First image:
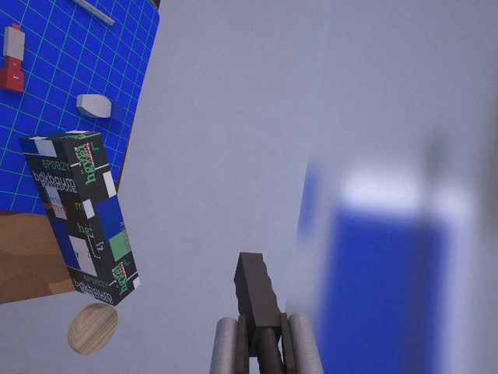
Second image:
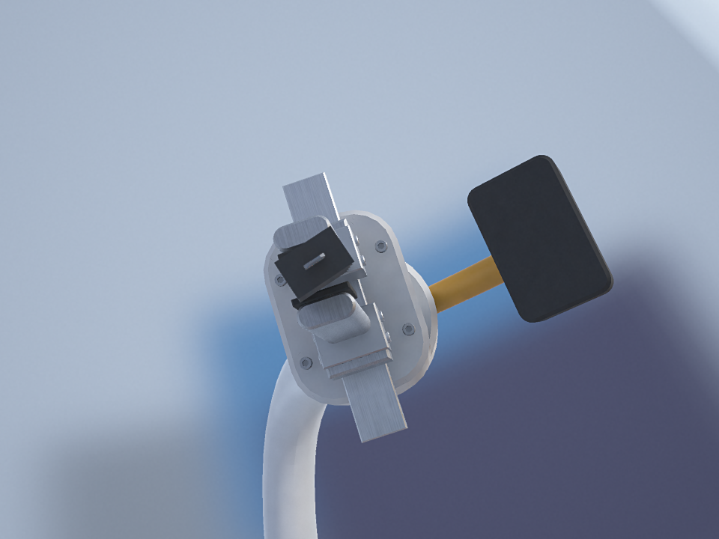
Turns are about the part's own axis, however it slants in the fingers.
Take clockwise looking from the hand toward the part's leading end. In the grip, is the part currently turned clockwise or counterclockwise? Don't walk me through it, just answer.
Clockwise
